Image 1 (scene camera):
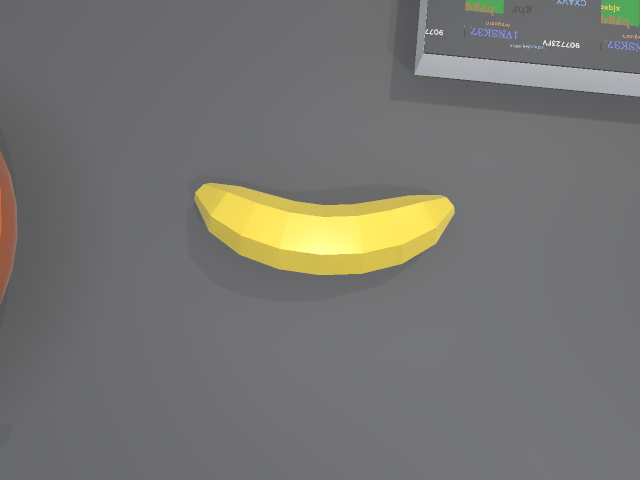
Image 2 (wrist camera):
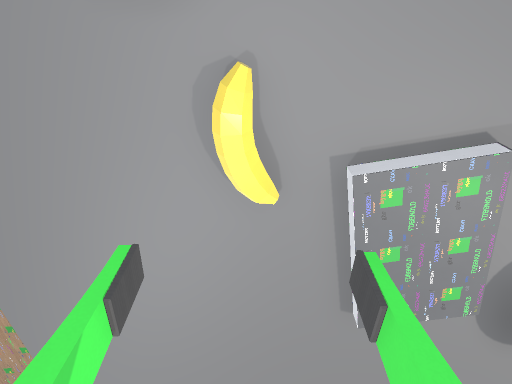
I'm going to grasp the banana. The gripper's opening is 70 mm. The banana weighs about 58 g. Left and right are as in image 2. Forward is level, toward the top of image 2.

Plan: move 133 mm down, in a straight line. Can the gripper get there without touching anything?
Yes.

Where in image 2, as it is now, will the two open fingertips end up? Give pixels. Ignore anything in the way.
[201, 131] and [302, 135]

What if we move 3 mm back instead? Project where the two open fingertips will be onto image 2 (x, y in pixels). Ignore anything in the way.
[143, 268] and [350, 274]

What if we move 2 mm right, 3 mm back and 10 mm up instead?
[140, 288] and [365, 294]

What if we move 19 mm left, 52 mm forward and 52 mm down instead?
[111, 71] and [289, 78]

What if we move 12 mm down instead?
[150, 238] and [342, 244]
